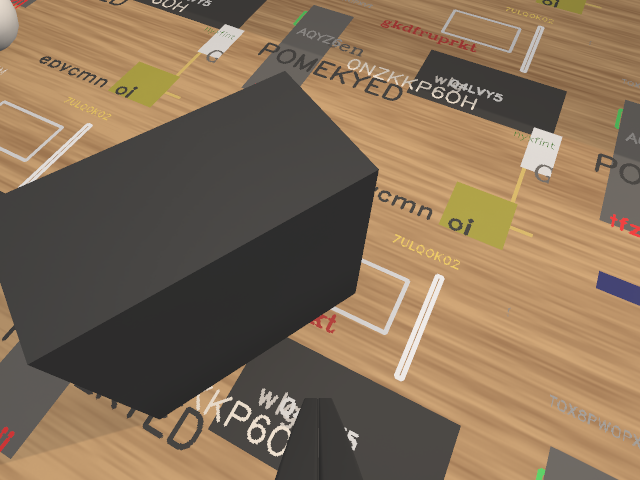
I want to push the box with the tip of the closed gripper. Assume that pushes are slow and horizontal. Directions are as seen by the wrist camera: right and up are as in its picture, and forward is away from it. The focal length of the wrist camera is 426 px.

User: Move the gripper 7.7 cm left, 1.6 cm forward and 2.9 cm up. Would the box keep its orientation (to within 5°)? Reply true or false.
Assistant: false

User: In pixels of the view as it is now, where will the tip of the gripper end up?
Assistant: (68, 303)

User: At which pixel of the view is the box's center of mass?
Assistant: (216, 261)

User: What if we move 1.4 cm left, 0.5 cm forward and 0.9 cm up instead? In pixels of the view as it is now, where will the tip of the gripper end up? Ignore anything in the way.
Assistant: (267, 379)

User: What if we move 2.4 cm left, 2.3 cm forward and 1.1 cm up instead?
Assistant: (244, 355)

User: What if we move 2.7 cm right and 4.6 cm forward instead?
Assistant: (390, 366)
